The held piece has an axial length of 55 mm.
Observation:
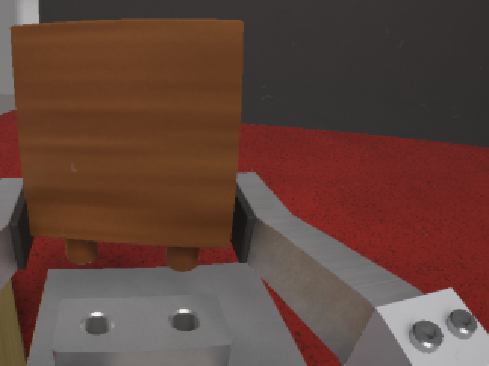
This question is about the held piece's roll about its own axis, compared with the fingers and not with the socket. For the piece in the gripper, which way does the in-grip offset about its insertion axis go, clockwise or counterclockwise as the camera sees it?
clockwise
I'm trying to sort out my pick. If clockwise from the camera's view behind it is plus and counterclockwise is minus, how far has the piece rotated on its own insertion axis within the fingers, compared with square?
11°
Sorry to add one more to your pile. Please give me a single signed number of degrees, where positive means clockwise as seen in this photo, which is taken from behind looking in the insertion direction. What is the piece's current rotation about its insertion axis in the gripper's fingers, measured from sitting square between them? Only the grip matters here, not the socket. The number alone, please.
11
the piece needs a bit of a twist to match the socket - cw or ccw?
ccw
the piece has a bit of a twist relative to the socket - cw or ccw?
cw
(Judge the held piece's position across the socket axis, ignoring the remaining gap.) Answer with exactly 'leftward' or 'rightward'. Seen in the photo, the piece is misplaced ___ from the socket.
leftward
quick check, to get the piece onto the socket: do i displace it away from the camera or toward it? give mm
away from the camera, 3 mm
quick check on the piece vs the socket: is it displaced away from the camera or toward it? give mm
toward the camera, 3 mm
